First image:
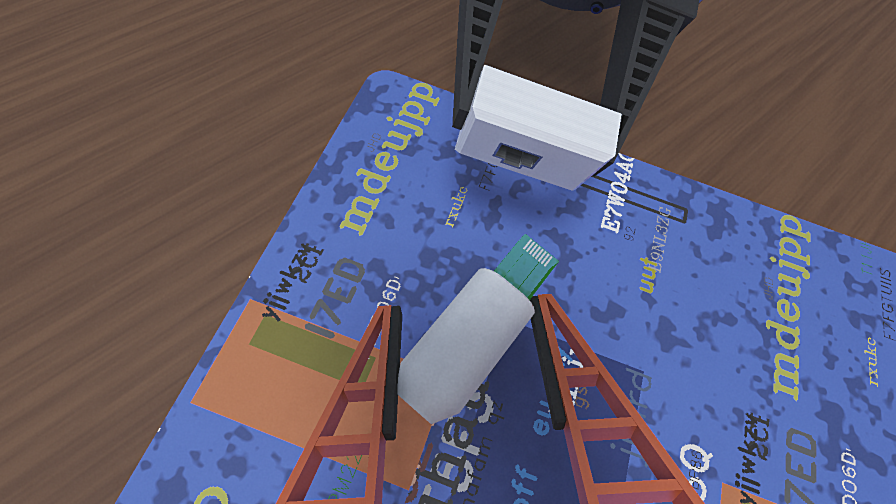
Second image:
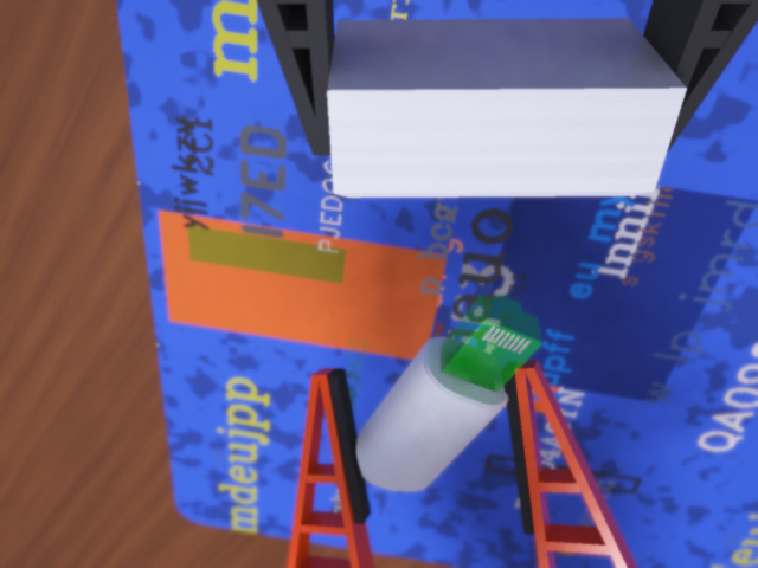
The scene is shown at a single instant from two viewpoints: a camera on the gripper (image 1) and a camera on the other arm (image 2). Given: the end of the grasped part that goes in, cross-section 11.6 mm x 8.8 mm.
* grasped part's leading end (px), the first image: [538, 250]
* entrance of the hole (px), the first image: [516, 156]
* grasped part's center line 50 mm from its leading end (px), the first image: [419, 400]
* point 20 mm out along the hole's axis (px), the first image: [503, 215]
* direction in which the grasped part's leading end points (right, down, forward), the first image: [0.63, -0.71, 0.30]
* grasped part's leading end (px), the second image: [511, 318]
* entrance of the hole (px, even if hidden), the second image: [459, 154]
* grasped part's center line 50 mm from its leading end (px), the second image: [388, 464]
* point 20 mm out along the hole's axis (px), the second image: [450, 259]
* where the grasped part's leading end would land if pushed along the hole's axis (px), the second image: [537, 172]
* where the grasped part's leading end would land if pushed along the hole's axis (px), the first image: [556, 159]
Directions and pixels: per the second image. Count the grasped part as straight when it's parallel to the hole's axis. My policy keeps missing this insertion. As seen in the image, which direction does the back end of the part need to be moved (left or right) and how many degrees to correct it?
Right, 25 degrees
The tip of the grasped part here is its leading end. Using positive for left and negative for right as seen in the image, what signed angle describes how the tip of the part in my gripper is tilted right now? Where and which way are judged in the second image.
-25°
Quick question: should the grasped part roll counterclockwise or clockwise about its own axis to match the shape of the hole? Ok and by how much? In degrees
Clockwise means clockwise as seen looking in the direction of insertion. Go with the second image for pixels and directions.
clockwise, 4°
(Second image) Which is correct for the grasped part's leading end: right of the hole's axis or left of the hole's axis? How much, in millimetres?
right, 11.4 mm
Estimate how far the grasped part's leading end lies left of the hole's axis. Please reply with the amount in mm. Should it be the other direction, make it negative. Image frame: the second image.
-11.4
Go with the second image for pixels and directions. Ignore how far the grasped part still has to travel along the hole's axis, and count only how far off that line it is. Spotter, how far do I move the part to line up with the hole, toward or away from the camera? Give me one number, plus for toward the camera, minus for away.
-2.9 mm
